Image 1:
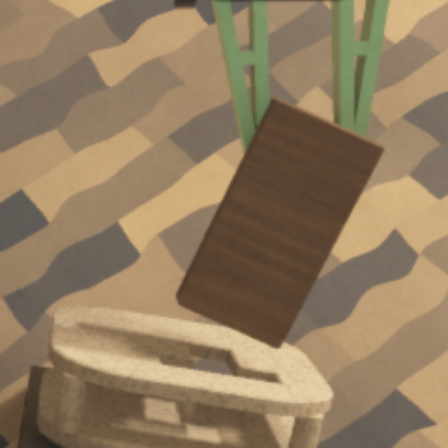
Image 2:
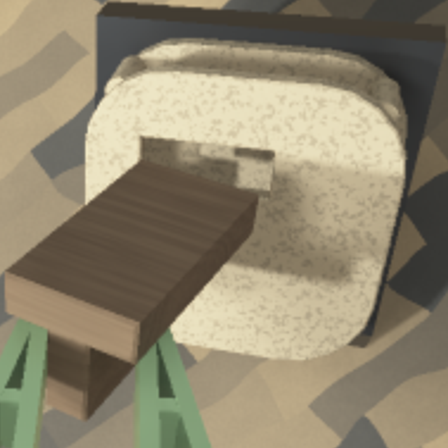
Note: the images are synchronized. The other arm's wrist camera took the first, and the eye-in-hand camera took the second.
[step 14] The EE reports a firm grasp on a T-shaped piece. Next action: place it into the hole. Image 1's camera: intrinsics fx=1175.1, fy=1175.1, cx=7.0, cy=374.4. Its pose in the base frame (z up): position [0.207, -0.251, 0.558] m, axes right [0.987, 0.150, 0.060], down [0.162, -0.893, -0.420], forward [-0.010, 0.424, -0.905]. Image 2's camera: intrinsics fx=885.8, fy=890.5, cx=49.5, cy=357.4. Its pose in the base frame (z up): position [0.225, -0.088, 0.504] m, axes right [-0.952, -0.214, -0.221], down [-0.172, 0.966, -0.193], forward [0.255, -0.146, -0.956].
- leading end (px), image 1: [223, 315]
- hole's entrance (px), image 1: [214, 358]
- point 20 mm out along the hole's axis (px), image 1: [235, 260]
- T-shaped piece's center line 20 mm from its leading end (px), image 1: [269, 222]
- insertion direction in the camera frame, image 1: [-0.15, 0.95, 0.27]
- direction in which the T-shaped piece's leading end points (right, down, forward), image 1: [-0.40, 0.87, 0.28]
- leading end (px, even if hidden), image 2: [192, 231]
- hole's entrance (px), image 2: [201, 204]
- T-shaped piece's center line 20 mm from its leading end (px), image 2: [137, 286]
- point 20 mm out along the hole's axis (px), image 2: [179, 263]
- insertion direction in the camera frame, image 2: [0.31, -0.60, 0.74]
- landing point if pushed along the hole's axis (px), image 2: [201, 206]
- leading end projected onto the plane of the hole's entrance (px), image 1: [214, 357]

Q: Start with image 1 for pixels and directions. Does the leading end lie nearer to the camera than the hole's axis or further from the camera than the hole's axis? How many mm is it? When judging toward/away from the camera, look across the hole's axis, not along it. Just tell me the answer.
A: further, 0.4 mm

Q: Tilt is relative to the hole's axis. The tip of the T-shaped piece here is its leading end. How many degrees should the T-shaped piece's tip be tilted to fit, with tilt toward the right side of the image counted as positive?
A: 15°

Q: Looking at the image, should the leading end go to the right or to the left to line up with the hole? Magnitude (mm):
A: right, 0.1 mm
